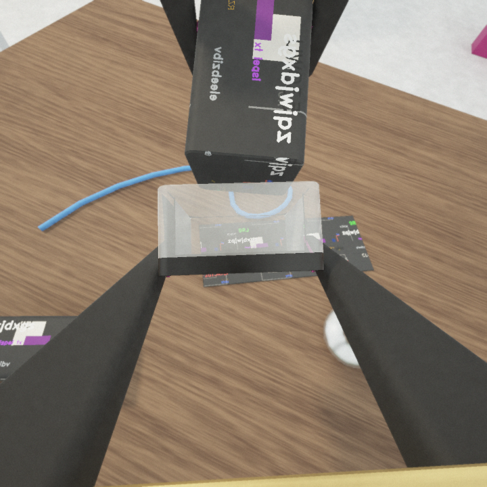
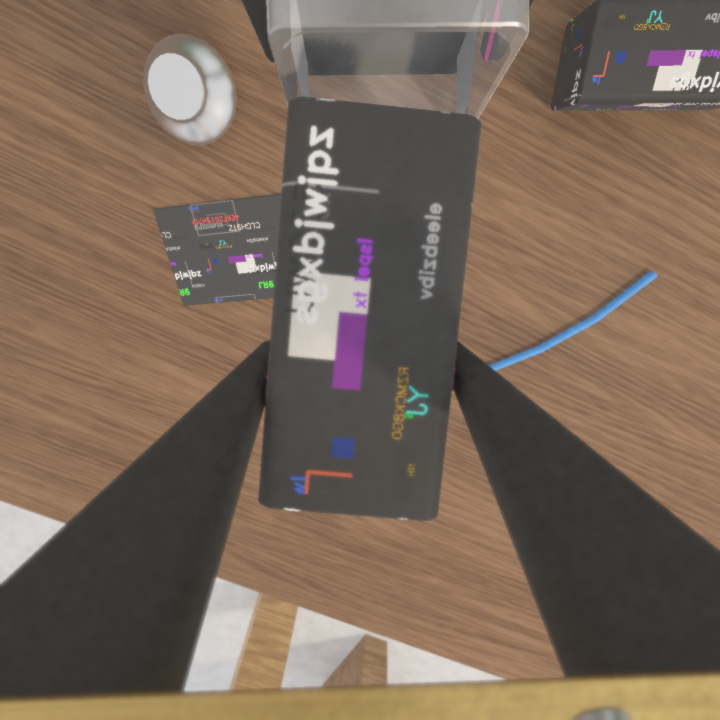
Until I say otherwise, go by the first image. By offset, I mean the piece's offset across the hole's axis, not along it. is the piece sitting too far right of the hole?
yes
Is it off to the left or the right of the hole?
right
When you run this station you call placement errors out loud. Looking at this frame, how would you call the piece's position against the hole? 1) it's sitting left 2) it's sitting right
2
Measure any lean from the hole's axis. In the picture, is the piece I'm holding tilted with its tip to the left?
Yes
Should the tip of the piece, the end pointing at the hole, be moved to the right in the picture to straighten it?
Yes
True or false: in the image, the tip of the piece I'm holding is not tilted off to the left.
False
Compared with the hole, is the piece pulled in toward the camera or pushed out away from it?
Pushed out
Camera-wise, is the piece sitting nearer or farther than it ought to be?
farther
